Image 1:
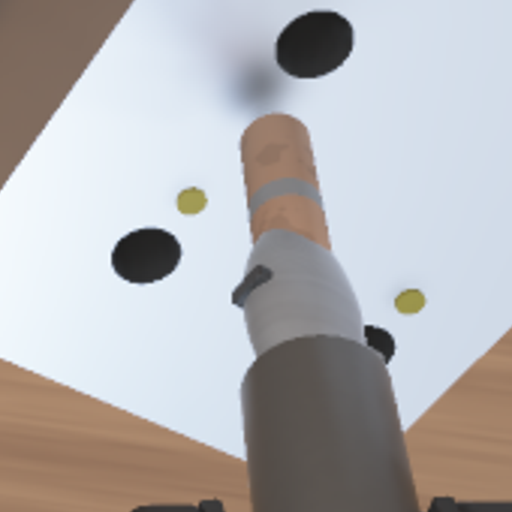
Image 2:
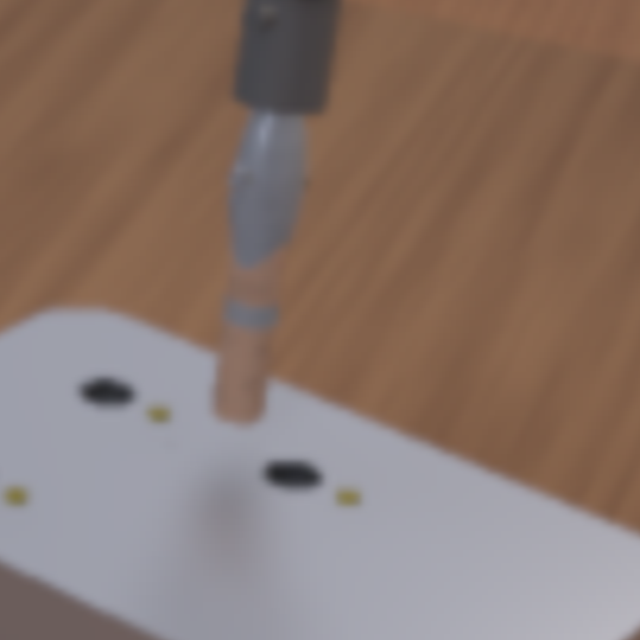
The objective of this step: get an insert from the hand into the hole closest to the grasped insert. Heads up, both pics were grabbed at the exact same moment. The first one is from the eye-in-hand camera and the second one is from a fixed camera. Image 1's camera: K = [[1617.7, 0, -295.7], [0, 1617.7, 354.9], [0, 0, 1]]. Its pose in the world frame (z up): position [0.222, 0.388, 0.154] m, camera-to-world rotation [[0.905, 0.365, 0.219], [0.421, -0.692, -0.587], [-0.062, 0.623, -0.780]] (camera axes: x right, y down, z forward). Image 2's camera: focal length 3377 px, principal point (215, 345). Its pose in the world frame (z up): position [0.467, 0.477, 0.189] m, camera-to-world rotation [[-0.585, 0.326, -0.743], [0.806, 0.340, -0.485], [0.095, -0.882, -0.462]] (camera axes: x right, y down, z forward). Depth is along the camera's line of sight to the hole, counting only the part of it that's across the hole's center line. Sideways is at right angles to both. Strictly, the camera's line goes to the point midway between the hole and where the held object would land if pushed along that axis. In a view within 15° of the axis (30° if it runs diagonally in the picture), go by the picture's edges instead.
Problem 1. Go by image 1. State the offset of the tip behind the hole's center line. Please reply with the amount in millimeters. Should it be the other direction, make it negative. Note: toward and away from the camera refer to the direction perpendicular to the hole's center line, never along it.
3
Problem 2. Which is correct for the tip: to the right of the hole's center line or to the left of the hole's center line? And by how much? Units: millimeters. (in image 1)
Left, 4 mm
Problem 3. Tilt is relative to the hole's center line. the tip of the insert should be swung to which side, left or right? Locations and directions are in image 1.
left
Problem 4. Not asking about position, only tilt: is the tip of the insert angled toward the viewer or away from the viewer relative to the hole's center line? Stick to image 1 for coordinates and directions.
Away
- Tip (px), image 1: (274, 140)
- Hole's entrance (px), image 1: (314, 45)
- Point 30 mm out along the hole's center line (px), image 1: (458, 340)
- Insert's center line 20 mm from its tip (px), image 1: (304, 329)
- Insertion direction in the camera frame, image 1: [0.06, -0.62, 0.78]
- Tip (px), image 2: (236, 414)
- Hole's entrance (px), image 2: (292, 474)
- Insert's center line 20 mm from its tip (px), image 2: (270, 169)
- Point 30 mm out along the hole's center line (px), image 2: (335, 119)
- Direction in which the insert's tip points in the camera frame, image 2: [-0.12, 0.93, 0.35]
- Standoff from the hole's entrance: 3 mm
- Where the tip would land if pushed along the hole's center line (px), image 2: (232, 450)
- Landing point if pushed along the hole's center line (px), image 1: (263, 115)
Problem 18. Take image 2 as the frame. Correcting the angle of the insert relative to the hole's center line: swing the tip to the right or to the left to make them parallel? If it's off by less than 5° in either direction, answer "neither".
neither
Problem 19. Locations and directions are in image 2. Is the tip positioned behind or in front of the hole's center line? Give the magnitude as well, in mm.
Behind, 3 mm
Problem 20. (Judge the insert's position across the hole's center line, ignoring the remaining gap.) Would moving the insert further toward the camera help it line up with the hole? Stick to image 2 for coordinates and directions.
Yes
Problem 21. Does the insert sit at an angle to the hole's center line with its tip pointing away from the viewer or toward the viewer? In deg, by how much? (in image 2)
Toward, 7.3°
